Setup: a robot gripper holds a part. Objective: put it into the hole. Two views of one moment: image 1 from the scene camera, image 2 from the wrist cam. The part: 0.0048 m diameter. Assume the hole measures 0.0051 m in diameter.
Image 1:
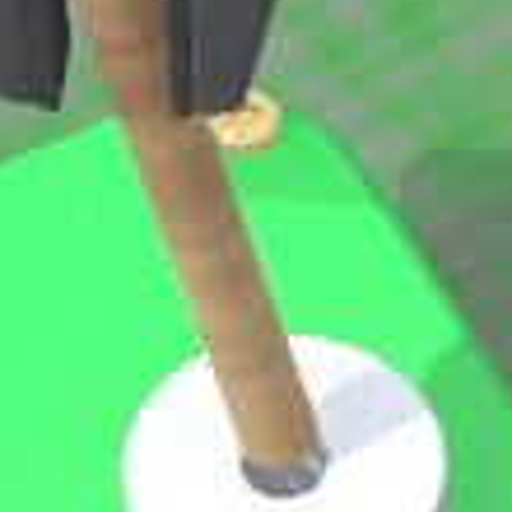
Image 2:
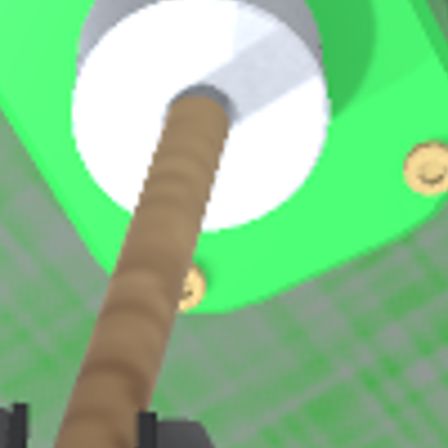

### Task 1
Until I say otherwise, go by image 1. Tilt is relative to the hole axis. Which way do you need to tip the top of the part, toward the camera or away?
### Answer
away
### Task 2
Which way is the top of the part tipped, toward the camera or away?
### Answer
toward
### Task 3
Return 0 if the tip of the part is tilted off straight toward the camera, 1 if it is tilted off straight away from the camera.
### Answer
1
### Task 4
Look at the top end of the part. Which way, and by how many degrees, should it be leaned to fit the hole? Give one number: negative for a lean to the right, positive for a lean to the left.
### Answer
-9.0°
